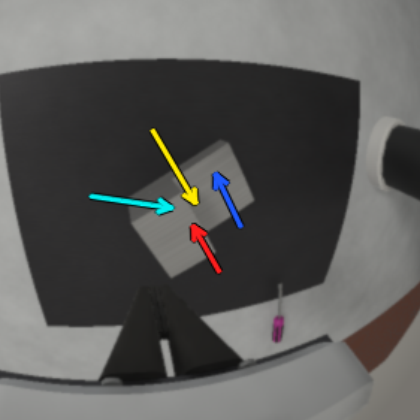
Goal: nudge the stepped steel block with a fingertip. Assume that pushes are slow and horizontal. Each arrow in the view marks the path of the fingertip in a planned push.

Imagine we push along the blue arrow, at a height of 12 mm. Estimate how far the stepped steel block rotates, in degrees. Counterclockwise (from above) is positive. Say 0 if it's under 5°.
39
